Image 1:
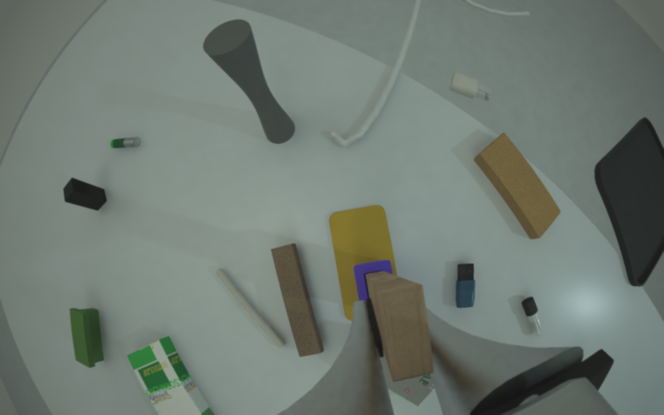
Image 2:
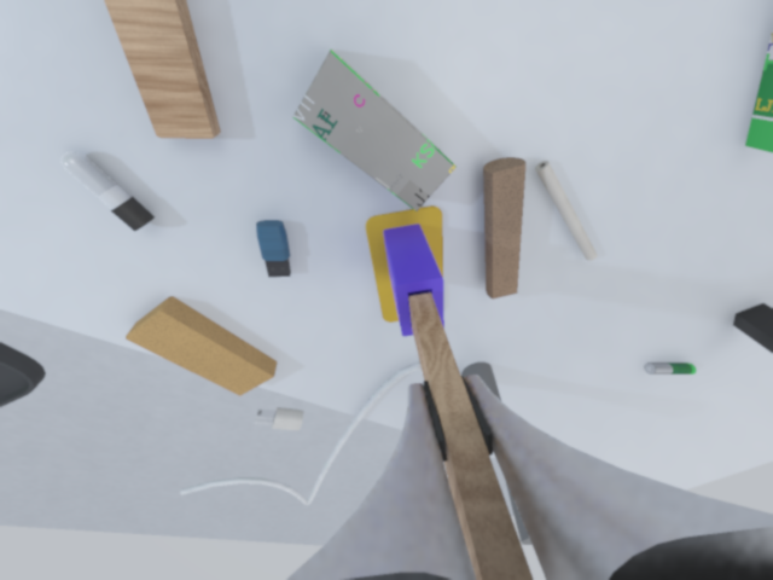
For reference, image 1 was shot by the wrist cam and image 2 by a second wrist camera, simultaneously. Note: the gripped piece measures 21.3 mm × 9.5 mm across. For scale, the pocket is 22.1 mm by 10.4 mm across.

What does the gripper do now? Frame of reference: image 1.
It's lined up and straight, so guide it straight in.
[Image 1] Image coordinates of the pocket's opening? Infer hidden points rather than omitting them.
(376, 291)
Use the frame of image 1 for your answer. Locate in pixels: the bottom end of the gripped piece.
(377, 292)
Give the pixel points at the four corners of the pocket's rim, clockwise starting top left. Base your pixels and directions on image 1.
(363, 273), (382, 270), (389, 309), (370, 313)
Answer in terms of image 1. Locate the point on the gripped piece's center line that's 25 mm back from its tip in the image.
(382, 298)
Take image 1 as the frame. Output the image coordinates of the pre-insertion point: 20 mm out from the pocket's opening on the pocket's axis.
(379, 296)
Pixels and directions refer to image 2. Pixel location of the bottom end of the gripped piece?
(421, 311)
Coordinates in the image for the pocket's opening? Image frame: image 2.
(421, 309)
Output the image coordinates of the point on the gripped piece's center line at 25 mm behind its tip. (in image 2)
(434, 357)
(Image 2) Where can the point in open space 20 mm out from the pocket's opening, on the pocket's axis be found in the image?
(431, 344)
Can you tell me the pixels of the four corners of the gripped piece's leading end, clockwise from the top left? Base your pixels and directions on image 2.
(410, 296), (428, 293), (430, 325), (413, 327)
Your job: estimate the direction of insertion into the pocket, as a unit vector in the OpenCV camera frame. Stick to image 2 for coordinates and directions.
[-0.10, -0.61, 0.79]
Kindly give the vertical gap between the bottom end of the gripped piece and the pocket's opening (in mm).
1
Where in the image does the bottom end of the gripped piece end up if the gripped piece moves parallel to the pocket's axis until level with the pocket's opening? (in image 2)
(420, 309)
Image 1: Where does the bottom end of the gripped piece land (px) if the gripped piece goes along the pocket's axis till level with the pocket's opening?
(377, 291)
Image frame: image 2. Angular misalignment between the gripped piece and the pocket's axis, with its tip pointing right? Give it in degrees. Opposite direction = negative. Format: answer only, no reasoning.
0
